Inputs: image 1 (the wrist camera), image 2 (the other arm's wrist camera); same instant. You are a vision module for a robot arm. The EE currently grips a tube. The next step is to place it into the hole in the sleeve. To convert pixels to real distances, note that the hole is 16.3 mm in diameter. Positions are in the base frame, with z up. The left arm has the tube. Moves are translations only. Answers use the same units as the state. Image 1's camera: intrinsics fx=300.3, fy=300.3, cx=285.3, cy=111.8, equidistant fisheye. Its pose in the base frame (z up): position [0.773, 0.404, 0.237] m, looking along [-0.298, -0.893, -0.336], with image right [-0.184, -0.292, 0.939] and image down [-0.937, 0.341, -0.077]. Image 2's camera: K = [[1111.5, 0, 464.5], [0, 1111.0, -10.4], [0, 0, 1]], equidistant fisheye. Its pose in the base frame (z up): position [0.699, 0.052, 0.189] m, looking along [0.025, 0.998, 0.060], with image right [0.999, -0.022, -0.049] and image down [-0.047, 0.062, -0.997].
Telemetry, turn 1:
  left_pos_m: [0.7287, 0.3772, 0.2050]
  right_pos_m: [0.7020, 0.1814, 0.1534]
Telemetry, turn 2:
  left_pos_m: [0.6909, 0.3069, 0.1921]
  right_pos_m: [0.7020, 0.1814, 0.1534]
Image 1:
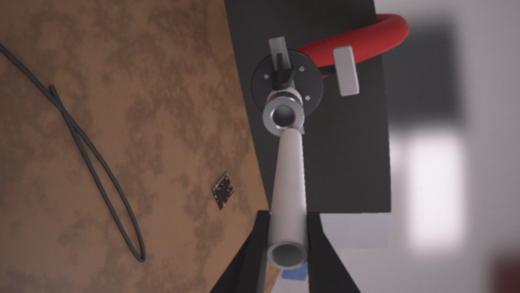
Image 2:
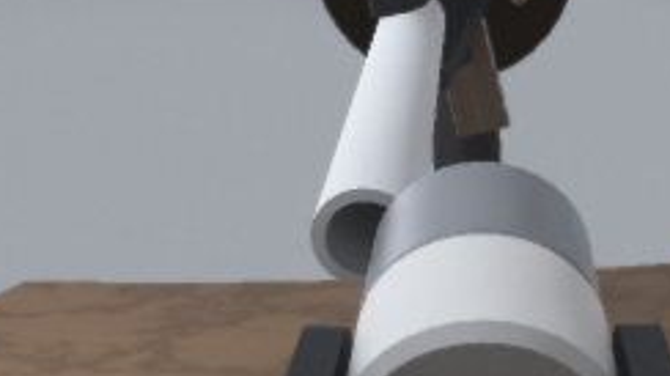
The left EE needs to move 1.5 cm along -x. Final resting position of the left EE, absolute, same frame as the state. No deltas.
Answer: [0.6759, 0.3069, 0.1921]

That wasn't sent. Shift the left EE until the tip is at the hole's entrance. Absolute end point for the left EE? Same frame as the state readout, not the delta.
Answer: [0.7072, 0.3047, 0.1885]
